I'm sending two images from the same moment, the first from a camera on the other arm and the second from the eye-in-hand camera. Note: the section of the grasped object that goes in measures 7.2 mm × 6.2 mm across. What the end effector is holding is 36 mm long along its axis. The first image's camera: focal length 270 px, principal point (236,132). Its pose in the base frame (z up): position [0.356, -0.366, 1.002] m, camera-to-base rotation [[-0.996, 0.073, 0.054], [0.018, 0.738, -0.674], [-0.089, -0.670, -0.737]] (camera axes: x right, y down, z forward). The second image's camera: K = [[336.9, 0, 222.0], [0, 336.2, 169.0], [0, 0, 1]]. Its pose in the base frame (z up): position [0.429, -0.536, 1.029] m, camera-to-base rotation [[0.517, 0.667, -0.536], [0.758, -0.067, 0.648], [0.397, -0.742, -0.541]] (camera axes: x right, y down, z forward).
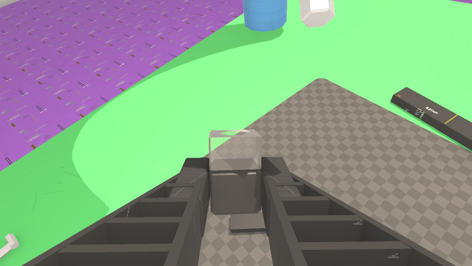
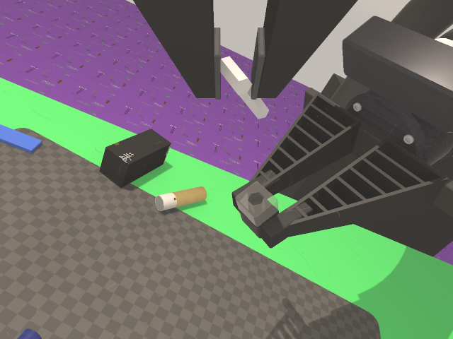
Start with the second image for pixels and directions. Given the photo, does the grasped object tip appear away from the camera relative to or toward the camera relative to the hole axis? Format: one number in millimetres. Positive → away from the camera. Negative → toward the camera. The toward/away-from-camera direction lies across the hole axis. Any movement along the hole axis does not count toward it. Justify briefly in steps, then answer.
The second image: tip at (262,112), hole at (255,198)
The first image: tip at (317,19), hole at (233,133)
Let g be the gap along the axis, d the offset away from the second image's camera, and s the offset to the right in the second image
s ≈ 9.3 mm
In the second image it looks 36.9 mm out along the axis: 0.53 g + 0.85 d - 0.05 s = 36.9
In the first image it looks 24.0 mm out along the axis: 0.99 g - 0.08 d - 0.14 s = 24.0
Solving: g = 27.7 mm, d = 26.7 mm
=> 26.7
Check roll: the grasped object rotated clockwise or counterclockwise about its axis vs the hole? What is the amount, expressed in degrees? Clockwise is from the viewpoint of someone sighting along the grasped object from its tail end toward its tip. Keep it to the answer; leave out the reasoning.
Clockwise, 13°
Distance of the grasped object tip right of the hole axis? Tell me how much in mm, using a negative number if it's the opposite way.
9.3
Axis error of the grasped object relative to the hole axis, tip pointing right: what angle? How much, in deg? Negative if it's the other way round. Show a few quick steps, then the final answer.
Tip at (262,112)
30 mm back along its center line: (232,73)
If it were straight, that would be at (254,55)
The difference has a component of 25.0 px left
At about 2.67 px/mm, that's 25.0 / 2.67 = 9.4 mm
Its tail end leans asin(9.4 / 30) = 18° that way, so its tip points right
=> 18
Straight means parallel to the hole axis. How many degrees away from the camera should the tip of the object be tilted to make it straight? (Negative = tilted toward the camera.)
-10°
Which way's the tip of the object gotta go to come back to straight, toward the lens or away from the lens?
Toward
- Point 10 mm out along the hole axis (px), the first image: (233,100)
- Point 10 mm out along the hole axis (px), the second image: (253,186)
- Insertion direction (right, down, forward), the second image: [0.19, 0.59, 0.79]
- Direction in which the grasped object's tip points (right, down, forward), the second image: [0.47, 0.36, 0.80]
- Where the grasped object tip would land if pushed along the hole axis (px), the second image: (267,151)
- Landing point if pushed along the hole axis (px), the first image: (313,147)
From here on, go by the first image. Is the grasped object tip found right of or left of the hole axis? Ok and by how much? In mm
Right, 20.9 mm
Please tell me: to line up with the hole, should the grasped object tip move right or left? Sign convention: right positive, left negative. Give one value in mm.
-20.9
